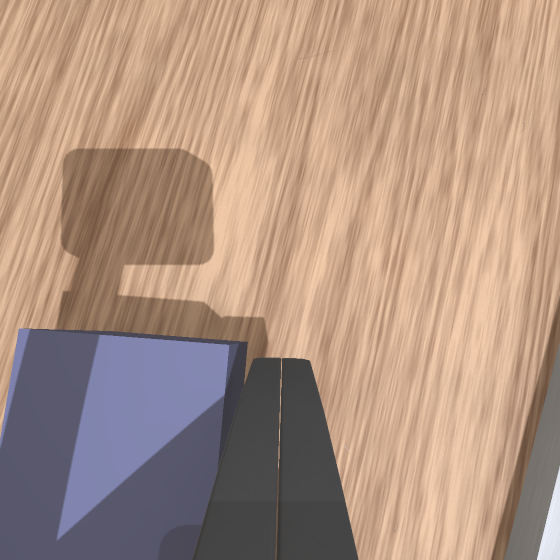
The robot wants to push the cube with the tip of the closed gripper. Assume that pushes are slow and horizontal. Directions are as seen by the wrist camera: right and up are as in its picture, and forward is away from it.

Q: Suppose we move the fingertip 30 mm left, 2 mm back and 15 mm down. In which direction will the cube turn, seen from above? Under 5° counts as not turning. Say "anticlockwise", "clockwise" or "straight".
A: straight

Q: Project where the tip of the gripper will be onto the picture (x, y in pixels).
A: (167, 428)

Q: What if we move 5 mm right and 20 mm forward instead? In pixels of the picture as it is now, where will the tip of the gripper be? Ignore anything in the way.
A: (297, 354)

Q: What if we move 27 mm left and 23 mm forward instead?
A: (197, 352)

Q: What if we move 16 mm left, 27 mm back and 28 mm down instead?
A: (200, 544)

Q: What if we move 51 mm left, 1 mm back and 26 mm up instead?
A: (84, 270)
